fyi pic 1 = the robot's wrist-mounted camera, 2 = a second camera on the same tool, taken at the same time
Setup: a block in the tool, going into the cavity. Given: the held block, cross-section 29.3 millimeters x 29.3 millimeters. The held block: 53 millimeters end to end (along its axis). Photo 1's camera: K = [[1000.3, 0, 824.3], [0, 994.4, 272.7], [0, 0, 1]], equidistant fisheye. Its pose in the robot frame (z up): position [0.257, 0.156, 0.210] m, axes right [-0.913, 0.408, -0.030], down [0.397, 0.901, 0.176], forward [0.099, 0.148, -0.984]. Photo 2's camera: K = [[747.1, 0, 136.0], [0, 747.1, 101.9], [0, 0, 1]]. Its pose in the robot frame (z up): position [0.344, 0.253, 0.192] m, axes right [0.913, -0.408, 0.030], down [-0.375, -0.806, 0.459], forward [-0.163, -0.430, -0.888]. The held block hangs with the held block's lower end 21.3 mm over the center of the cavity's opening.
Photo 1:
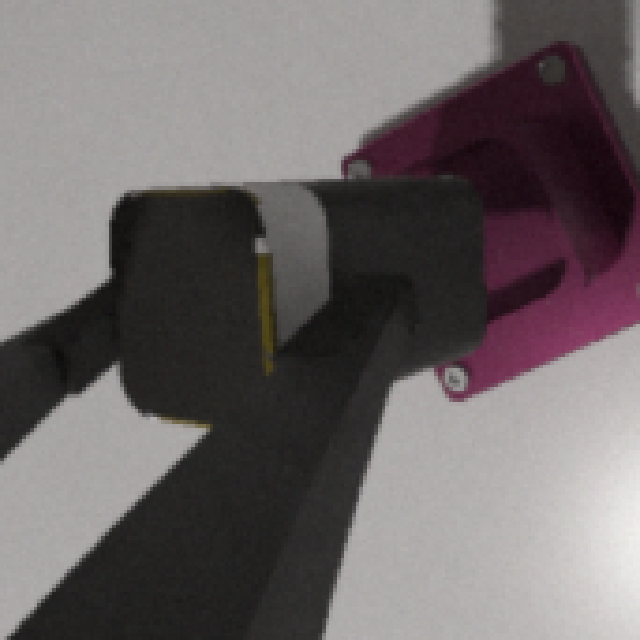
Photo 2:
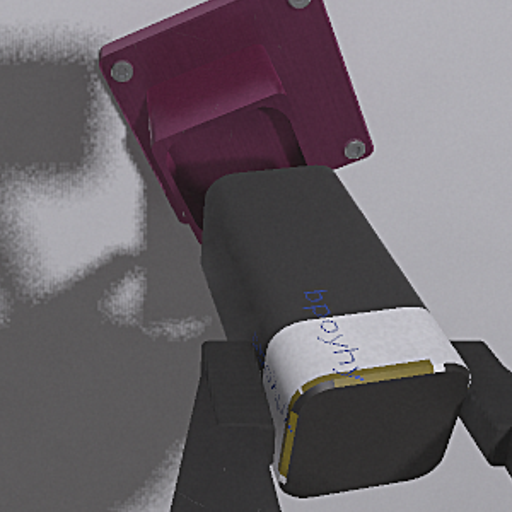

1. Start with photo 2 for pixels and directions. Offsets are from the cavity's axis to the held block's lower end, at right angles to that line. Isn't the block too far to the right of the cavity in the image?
Yes

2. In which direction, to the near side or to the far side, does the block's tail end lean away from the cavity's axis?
Far side

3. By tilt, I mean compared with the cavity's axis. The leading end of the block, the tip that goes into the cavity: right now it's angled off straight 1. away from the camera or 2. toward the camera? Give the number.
2

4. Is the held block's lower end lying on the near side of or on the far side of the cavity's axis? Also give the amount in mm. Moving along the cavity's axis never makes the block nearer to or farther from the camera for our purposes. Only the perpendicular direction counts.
0.6 mm to the near side

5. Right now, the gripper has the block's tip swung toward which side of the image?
Left

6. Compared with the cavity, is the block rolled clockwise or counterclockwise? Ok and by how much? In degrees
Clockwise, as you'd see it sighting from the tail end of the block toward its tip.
24° clockwise

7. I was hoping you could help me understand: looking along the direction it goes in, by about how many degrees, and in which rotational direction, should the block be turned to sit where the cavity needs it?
24° counterclockwise

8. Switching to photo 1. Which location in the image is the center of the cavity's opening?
[470, 238]

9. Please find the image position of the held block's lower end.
[411, 265]

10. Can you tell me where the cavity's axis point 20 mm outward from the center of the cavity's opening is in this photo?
[426, 255]

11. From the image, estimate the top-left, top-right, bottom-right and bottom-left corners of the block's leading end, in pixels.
[344, 182], [481, 180], [486, 352], [350, 343]

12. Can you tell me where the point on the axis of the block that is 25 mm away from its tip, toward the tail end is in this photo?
[318, 283]

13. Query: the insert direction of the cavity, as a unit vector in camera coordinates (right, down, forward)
[0.03, -0.18, 0.98]

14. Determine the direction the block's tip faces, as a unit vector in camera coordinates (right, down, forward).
[0.17, -0.11, 0.98]

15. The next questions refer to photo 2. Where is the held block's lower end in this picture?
[266, 221]

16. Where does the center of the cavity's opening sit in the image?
[240, 173]

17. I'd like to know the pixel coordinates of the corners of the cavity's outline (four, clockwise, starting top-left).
[157, 147], [280, 98], [321, 199], [205, 242]

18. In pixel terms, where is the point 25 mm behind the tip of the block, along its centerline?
[309, 305]

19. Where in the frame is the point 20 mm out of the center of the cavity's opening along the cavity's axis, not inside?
[254, 223]

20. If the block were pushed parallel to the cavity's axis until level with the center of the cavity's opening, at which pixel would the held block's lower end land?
[250, 169]

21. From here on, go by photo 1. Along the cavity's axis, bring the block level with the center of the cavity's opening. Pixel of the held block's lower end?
[459, 245]

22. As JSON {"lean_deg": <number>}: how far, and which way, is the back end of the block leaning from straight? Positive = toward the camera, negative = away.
{"lean_deg": -7}

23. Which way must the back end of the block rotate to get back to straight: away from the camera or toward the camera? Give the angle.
Toward the camera, 7°
